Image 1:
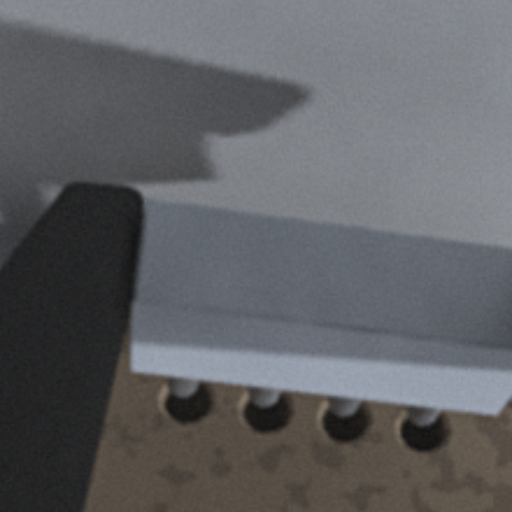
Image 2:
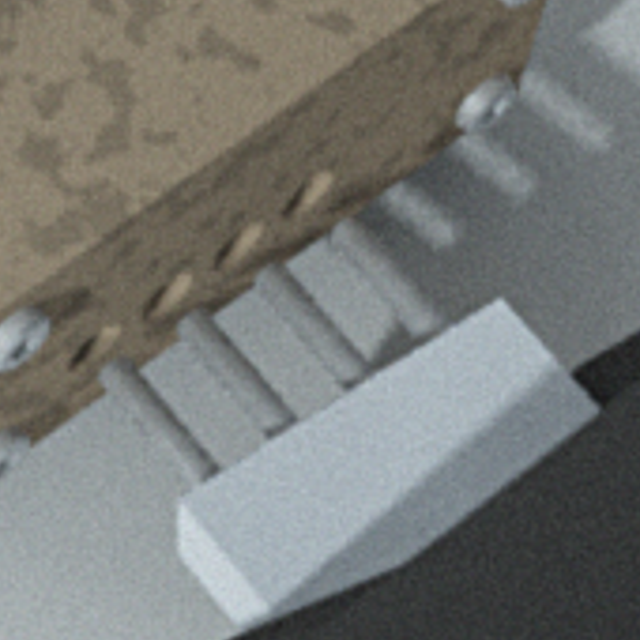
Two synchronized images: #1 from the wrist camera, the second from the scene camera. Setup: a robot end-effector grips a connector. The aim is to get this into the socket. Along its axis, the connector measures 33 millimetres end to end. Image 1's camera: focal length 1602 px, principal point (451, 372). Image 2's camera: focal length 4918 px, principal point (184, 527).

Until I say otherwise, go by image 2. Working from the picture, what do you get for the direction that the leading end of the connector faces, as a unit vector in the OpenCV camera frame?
[-0.58, -0.70, 0.41]

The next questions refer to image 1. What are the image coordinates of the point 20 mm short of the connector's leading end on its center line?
(327, 330)

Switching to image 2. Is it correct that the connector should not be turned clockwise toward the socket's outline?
No

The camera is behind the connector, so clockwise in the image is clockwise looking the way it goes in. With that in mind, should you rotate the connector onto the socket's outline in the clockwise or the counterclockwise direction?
Rotate it in the clockwise direction.

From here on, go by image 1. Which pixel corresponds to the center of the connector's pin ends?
(303, 396)

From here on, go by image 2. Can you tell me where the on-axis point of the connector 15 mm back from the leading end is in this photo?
(336, 421)

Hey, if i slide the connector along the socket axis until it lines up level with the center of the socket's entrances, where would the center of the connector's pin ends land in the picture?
(204, 271)

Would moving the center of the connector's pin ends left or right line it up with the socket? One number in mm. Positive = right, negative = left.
-0.2

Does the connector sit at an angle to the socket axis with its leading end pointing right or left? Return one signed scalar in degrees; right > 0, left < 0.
+2

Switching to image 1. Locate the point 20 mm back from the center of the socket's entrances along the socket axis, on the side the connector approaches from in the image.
(311, 322)

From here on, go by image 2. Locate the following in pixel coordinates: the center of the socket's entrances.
(202, 271)

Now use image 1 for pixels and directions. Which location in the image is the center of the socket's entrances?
(305, 414)

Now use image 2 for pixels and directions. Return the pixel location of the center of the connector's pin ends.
(230, 298)

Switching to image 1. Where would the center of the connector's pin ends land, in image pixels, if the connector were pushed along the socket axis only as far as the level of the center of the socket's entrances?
(302, 409)

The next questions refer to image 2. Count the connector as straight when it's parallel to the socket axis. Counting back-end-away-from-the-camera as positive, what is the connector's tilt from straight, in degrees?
-9 degrees

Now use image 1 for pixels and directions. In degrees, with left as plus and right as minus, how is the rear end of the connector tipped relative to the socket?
-5°

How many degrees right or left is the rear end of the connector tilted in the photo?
5° right.
